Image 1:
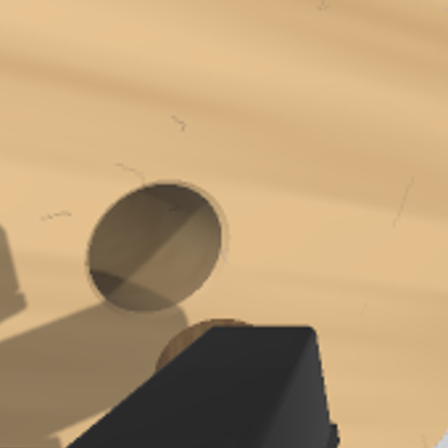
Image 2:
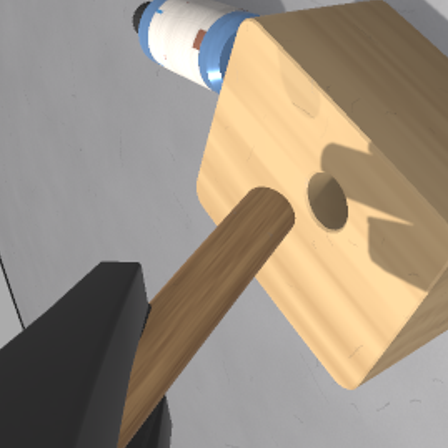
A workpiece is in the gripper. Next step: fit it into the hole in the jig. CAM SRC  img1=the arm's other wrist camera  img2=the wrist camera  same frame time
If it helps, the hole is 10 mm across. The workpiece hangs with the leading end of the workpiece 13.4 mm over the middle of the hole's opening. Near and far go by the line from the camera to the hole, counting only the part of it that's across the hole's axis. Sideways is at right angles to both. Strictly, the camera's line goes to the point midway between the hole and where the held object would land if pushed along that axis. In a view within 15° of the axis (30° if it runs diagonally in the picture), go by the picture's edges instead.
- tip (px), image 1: (220, 376)
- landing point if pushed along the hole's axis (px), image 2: (336, 185)
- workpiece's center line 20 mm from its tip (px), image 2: (197, 297)
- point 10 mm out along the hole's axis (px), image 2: (277, 220)
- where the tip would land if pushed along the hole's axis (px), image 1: (133, 309)

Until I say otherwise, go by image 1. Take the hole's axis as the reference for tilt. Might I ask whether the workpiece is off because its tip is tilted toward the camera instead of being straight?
No
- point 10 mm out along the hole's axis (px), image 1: (225, 296)
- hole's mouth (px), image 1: (159, 250)
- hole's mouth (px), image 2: (325, 202)
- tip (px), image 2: (269, 210)
